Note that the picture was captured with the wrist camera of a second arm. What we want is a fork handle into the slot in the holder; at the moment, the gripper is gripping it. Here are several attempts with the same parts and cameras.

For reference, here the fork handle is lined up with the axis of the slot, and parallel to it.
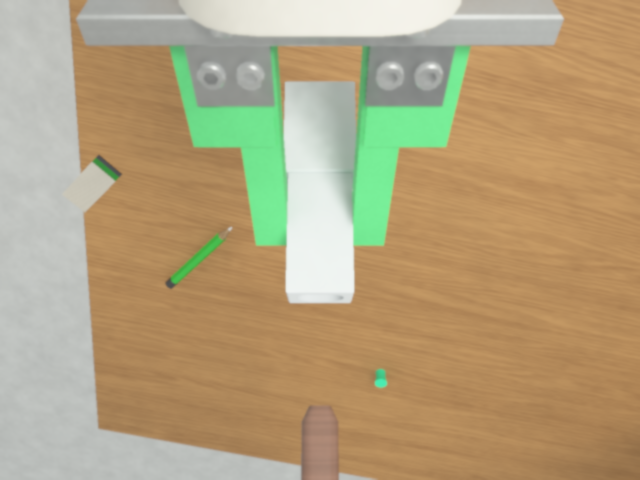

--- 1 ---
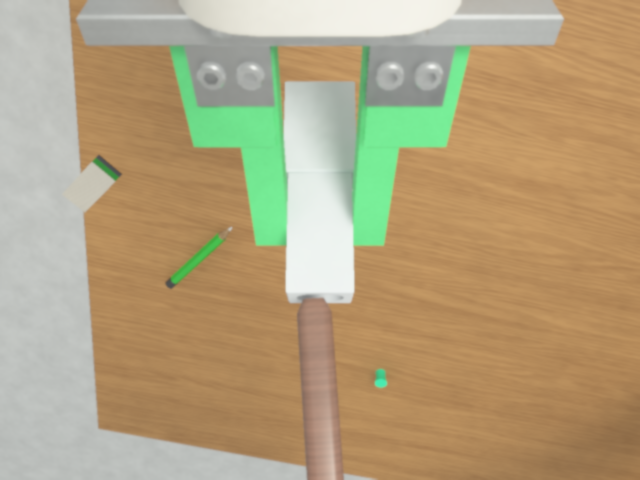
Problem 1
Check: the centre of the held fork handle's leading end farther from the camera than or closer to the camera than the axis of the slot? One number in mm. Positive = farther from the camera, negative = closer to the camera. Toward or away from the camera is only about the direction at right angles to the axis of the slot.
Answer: -4
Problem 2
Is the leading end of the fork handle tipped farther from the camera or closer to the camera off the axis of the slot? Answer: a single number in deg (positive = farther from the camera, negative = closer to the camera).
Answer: -9.2
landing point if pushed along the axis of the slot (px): [313, 295]
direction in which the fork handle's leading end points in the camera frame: [-0.07, -0.99, 0.16]
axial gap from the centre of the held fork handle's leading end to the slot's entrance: 1 mm

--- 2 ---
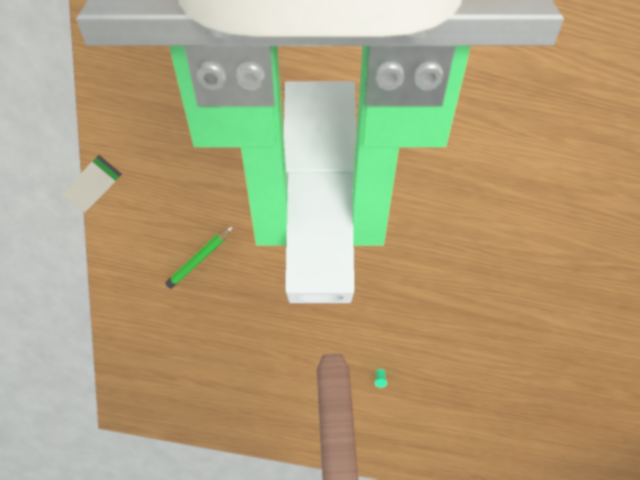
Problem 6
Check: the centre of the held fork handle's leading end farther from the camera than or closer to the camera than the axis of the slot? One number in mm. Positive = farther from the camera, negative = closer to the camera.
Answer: 10
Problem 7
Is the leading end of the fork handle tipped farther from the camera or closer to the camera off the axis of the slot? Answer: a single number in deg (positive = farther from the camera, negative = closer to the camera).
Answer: 4.4
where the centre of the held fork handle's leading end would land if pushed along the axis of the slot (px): [331, 304]
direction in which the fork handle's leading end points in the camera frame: [-0.06, -0.92, 0.39]
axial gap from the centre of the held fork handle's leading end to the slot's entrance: 15 mm

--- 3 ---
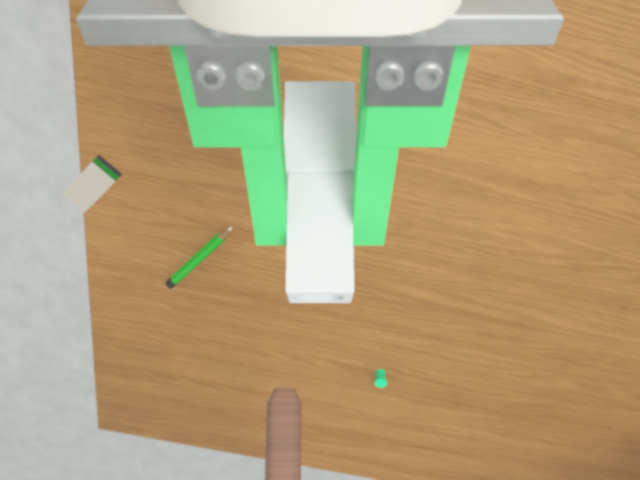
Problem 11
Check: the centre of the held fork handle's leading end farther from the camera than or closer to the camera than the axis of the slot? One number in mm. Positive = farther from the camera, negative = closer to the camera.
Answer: 8
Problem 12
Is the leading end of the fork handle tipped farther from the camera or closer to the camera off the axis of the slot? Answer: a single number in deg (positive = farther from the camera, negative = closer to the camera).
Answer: 0.9
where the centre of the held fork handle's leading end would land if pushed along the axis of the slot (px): [286, 303]
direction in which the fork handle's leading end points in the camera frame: [0.00, -0.94, 0.33]
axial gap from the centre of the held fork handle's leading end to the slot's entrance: 25 mm
